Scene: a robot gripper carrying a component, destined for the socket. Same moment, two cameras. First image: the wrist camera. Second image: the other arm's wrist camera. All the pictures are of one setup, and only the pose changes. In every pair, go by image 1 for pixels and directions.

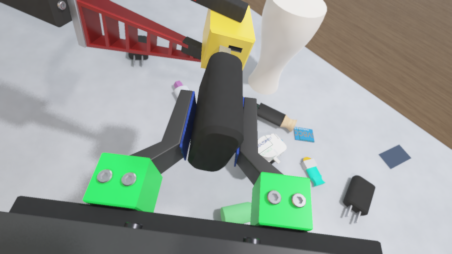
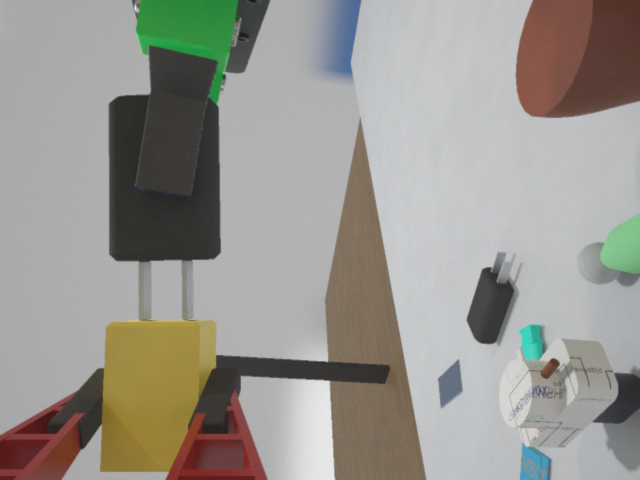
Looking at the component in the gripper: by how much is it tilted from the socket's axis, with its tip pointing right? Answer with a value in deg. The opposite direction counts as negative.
+3
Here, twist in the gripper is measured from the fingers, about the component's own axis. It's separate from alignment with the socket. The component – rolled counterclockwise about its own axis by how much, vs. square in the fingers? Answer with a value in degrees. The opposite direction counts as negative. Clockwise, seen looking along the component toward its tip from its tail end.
-16
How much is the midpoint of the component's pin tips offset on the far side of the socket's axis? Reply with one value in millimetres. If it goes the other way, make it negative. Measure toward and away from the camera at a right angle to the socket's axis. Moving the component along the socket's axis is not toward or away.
-1.5
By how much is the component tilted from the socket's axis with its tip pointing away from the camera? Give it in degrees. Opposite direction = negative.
+2
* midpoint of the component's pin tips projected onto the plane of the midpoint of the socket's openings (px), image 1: (221, 56)

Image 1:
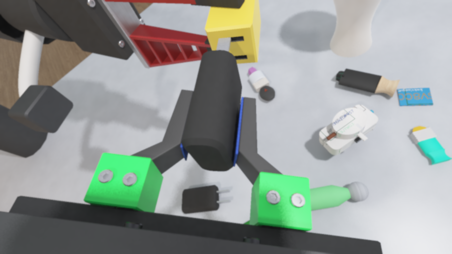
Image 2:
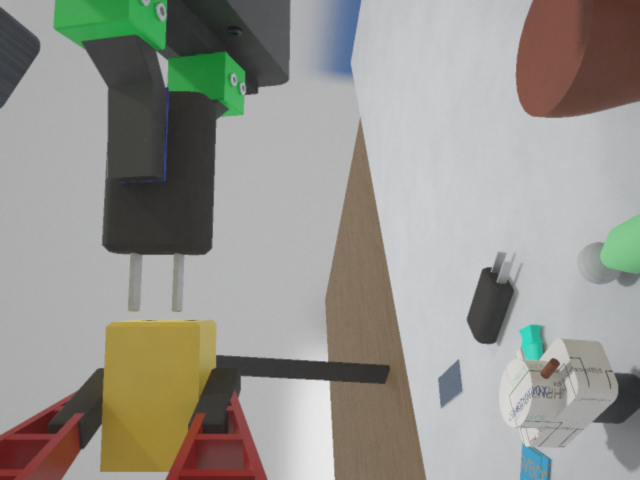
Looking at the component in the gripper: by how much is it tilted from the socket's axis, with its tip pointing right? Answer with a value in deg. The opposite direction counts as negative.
0
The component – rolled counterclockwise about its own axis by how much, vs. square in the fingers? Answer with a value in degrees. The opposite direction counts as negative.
+14
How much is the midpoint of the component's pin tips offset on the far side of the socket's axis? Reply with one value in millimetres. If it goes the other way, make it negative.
-1.3
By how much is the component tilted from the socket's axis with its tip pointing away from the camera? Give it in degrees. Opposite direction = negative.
0
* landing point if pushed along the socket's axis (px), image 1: (228, 44)

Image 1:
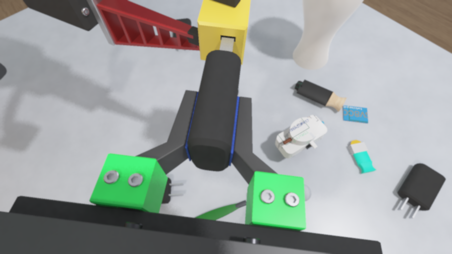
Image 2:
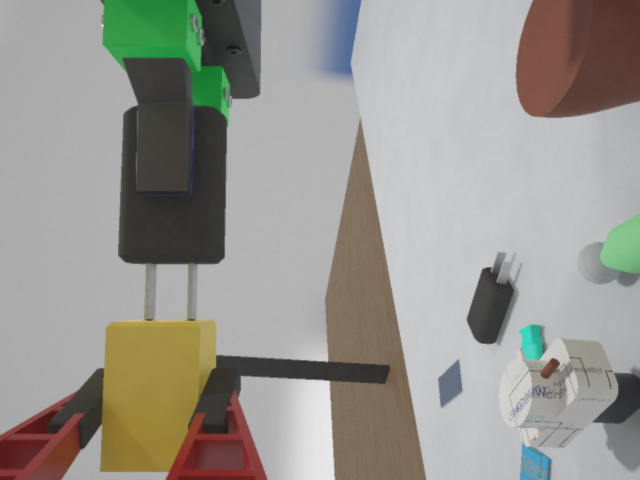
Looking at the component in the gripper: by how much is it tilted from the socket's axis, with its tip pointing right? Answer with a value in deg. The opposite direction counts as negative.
0
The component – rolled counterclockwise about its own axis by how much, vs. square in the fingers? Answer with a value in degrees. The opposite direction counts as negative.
0
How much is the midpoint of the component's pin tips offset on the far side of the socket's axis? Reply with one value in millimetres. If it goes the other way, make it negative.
0.0
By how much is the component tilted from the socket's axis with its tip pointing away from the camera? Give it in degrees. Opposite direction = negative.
0
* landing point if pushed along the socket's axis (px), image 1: (227, 48)

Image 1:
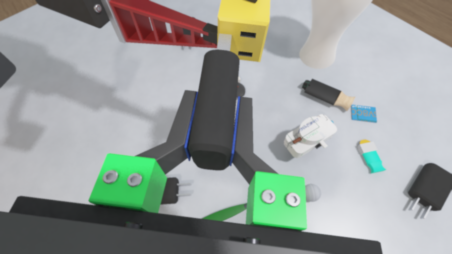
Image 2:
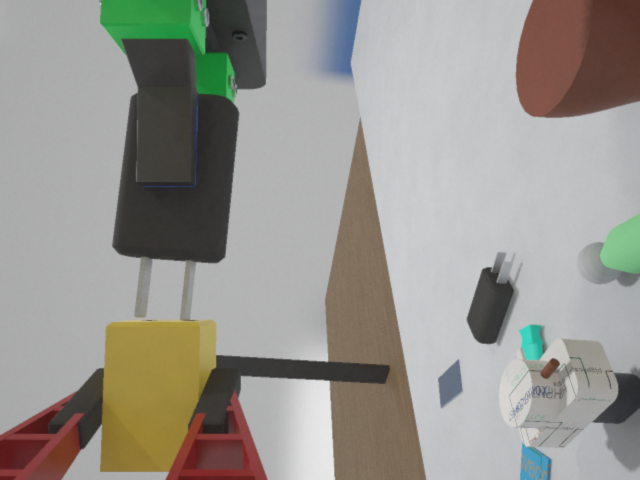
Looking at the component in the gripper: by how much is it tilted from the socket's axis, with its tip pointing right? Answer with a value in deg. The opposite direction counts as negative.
-2
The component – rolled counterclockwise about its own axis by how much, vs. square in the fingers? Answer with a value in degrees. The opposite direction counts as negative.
0
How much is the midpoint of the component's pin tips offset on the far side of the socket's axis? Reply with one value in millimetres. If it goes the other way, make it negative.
+1.0
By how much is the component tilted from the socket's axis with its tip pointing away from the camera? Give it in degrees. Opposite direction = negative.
-4
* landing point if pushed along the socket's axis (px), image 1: (225, 43)
